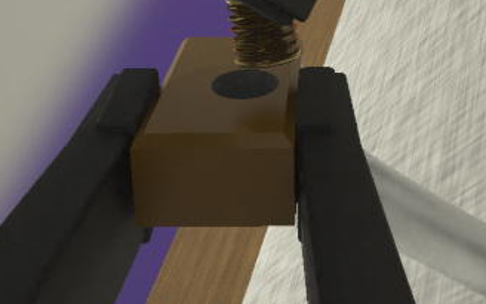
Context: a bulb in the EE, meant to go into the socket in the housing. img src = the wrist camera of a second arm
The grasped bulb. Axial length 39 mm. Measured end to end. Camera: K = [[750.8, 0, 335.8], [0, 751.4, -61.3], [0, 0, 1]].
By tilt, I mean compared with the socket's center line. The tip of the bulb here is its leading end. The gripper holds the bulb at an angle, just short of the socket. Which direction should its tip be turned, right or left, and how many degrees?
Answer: Left, 6 degrees
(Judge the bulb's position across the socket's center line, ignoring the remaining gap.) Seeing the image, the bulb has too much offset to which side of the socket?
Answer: The right
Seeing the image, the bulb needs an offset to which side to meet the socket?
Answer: The left
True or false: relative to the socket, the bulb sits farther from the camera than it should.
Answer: False
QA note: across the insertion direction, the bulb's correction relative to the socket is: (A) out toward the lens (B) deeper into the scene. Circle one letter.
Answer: B
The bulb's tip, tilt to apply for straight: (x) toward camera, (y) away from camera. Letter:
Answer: y
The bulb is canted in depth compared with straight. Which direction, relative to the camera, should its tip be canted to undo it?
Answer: Away from the camera
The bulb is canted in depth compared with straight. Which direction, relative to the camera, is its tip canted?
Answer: Toward the camera
